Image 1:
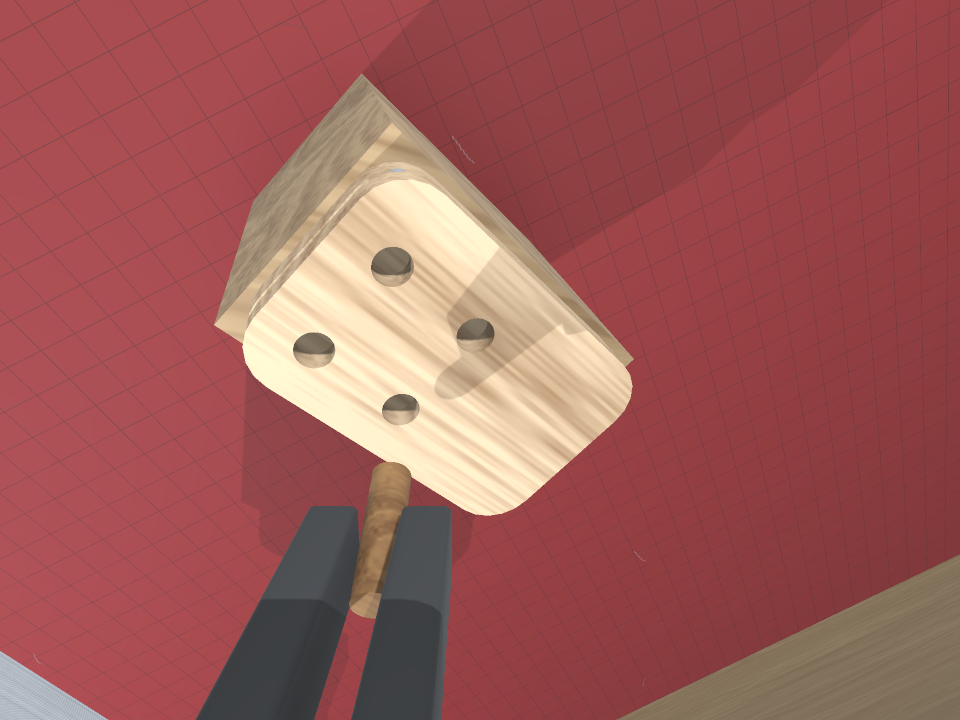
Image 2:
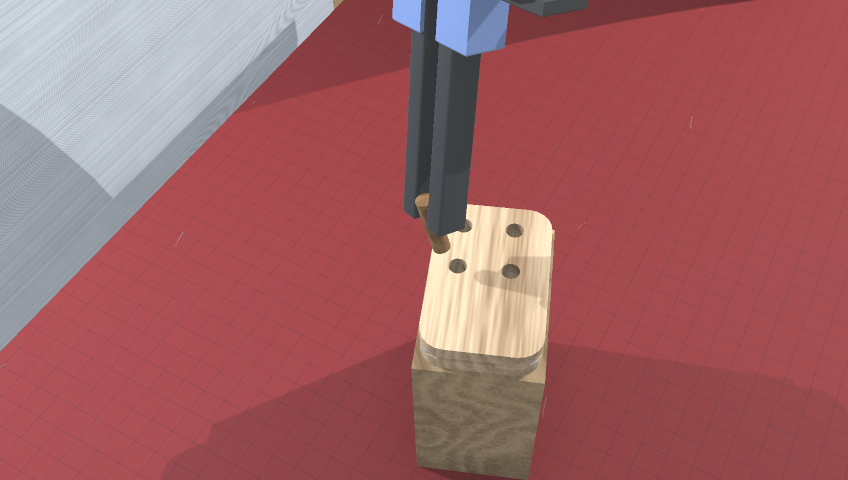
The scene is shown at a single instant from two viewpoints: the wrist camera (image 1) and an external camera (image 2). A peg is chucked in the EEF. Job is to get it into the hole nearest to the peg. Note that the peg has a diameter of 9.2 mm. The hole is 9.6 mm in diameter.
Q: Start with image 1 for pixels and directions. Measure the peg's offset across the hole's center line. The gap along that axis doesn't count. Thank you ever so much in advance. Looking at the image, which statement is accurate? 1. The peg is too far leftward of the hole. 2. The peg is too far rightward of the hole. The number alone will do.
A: 1
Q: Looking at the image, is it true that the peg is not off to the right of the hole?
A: Yes
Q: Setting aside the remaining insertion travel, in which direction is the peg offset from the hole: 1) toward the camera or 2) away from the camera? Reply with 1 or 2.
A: 2
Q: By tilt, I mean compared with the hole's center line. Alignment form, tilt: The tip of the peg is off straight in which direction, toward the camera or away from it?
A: The tip is off straight by 7.0° toward the camera.
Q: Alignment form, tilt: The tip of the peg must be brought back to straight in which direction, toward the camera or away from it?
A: The tip must be brought back 7.0° away from the camera.
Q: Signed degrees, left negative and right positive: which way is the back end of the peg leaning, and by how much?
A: -13.2°
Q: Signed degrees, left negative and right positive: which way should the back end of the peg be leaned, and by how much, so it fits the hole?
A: +13.2°
